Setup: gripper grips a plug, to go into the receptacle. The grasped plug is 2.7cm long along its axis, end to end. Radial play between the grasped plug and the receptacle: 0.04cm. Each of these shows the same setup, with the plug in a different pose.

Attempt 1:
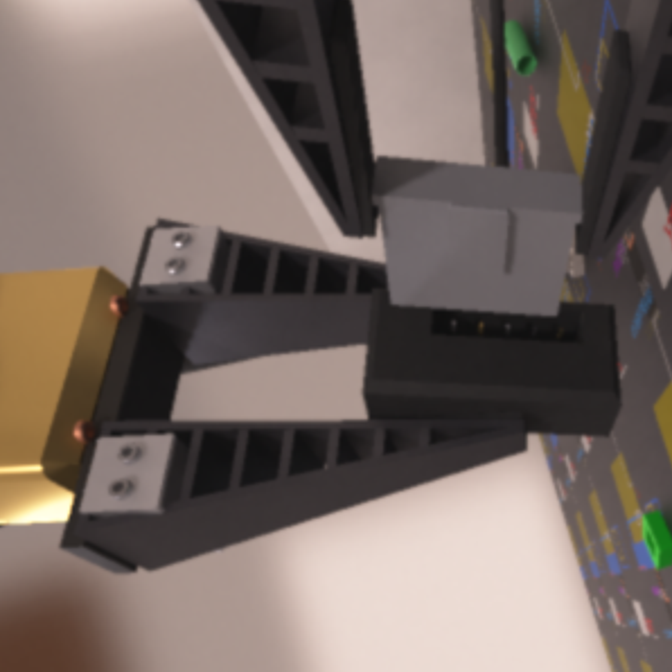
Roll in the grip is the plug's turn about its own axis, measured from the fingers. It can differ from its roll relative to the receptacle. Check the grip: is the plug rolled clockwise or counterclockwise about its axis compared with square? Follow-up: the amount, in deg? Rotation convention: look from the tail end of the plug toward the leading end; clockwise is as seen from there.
0°
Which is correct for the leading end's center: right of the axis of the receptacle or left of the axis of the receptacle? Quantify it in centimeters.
left, 0.7 cm
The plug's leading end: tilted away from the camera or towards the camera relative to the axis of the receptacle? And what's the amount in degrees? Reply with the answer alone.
0°
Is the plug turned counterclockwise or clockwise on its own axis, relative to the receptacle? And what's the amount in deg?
0°
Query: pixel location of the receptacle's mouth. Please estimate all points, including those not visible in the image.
(508, 322)
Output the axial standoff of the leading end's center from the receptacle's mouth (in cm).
1.1 cm

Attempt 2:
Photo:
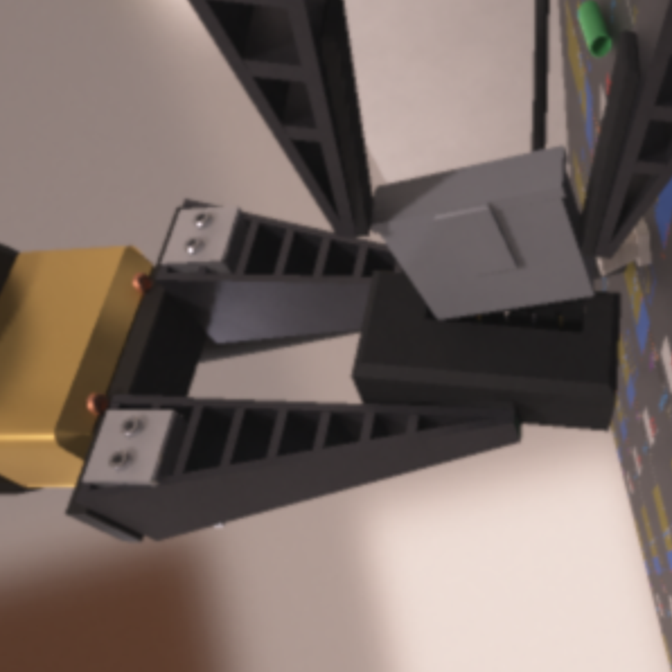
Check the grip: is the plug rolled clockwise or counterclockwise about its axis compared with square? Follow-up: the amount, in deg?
clockwise, 3°
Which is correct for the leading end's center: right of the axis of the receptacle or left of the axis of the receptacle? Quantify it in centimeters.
right, 0.2 cm
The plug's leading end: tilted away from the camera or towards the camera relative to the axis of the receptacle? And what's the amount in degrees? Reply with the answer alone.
towards, 1°
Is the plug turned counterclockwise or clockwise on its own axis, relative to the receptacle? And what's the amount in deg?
counterclockwise, 2°
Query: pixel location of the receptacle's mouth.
(506, 308)
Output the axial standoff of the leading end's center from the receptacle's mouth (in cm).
0.8 cm

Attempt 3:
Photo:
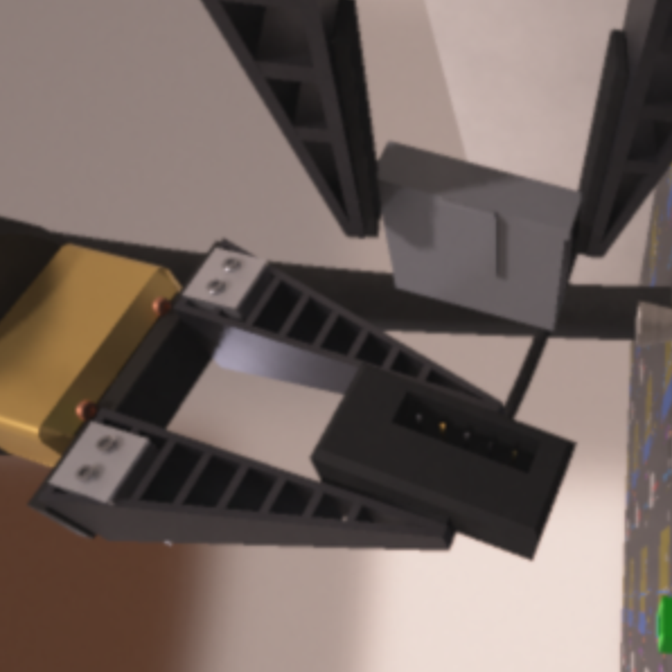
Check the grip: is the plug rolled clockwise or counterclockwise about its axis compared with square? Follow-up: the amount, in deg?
clockwise, 16°
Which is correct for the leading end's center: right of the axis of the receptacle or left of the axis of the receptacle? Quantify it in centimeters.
right, 0.2 cm
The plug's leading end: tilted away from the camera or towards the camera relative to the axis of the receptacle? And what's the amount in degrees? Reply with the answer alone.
towards, 1°
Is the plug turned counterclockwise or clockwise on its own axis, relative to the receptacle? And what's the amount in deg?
counterclockwise, 4°
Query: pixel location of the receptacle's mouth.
(467, 431)
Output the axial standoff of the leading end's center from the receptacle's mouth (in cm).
2.8 cm

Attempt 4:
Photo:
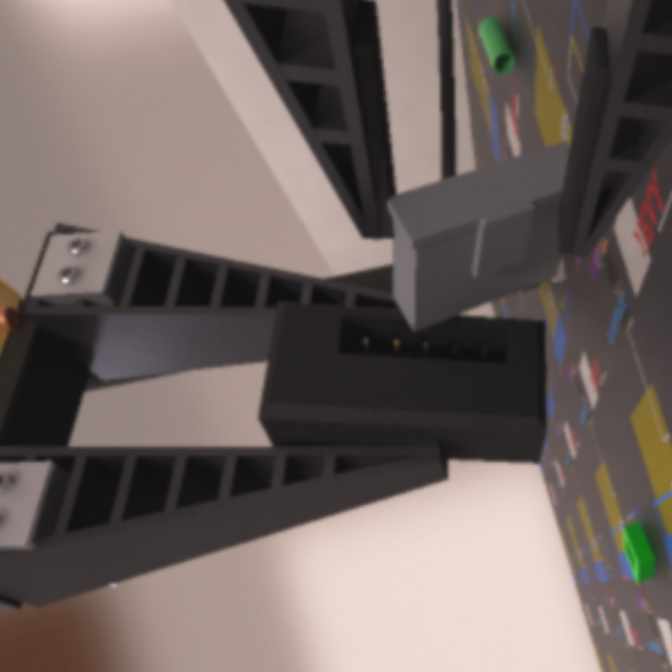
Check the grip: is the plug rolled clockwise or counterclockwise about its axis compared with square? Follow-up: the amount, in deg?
counterclockwise, 31°
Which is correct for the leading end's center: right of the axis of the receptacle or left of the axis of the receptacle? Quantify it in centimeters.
right, 1.1 cm
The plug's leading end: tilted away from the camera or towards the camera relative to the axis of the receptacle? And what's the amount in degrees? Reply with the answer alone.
away, 5°
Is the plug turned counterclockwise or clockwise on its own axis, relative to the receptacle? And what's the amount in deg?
counterclockwise, 31°
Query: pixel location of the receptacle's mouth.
(425, 339)
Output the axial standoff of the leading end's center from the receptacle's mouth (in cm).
0.5 cm

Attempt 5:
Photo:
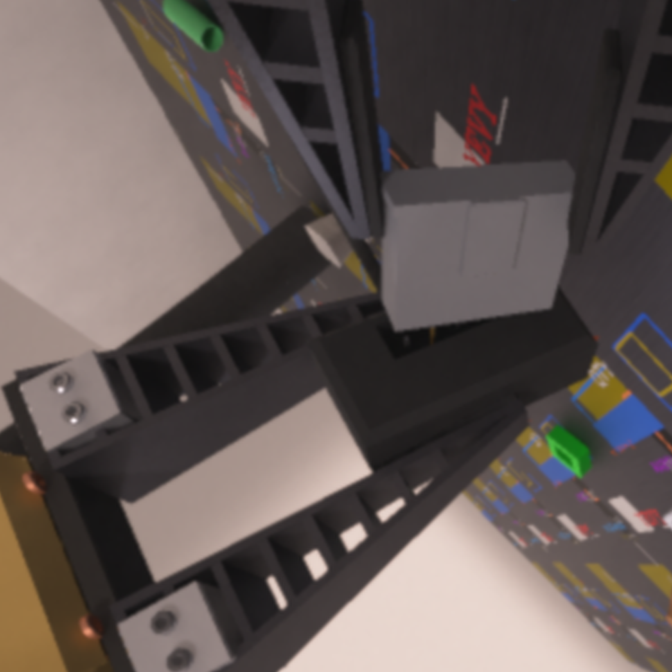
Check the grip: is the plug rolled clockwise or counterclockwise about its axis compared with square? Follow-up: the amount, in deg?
counterclockwise, 22°
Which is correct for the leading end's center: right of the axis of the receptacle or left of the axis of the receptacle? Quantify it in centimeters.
right, 0.2 cm
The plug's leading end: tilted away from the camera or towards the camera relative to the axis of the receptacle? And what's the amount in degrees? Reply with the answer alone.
towards, 11°
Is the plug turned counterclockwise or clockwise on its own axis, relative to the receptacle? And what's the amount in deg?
clockwise, 9°
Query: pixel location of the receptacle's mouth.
(457, 313)
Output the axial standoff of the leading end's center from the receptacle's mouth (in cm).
0.8 cm

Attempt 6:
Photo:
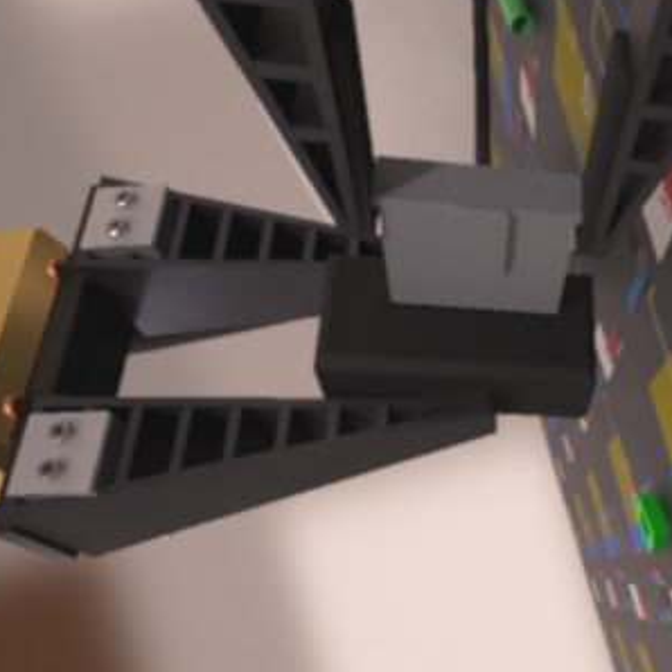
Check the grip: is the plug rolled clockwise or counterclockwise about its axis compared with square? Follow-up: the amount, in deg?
0°
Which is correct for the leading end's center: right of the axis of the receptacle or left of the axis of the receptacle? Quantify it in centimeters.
0.0 cm
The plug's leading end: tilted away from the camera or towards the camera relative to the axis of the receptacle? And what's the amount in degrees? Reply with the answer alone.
0°
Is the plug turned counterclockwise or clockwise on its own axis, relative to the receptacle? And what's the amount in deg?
0°
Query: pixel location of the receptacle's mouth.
(475, 292)
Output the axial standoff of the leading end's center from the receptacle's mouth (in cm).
0.0 cm

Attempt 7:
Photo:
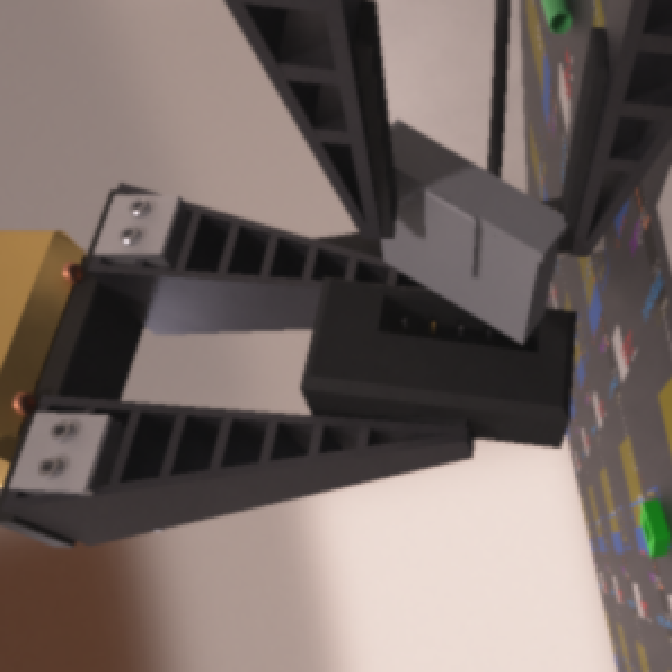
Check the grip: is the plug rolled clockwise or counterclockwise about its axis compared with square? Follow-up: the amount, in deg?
clockwise, 31°
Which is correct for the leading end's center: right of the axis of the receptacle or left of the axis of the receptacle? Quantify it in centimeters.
right, 0.1 cm
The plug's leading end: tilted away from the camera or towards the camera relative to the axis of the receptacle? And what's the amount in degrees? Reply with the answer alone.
towards, 1°
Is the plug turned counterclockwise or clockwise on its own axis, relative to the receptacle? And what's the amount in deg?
clockwise, 27°
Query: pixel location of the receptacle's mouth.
(461, 323)
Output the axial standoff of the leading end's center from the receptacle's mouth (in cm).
0.8 cm

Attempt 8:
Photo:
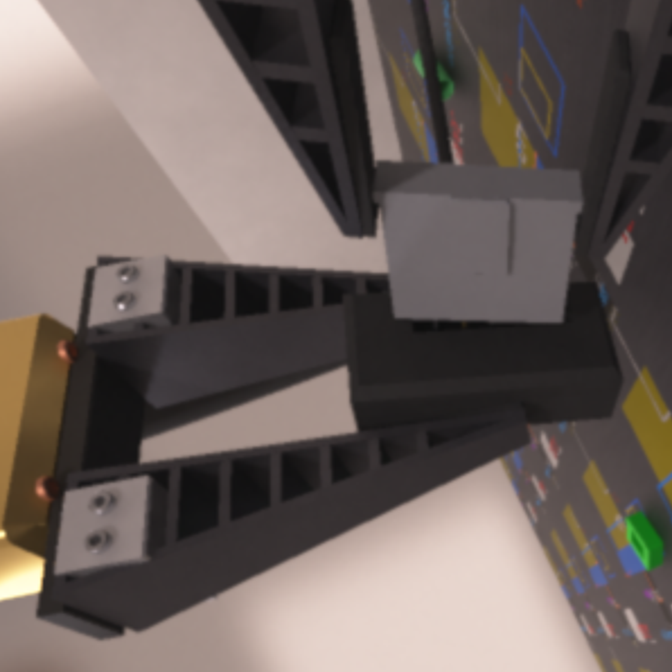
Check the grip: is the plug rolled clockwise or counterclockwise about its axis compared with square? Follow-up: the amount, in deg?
counterclockwise, 1°
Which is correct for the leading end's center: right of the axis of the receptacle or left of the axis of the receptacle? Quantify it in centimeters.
left, 0.3 cm
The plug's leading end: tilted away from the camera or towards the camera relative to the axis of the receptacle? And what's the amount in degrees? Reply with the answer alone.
towards, 6°
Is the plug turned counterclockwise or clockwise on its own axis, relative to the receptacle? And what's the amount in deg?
clockwise, 8°
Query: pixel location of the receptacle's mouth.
(492, 310)
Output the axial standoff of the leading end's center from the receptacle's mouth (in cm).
0.4 cm
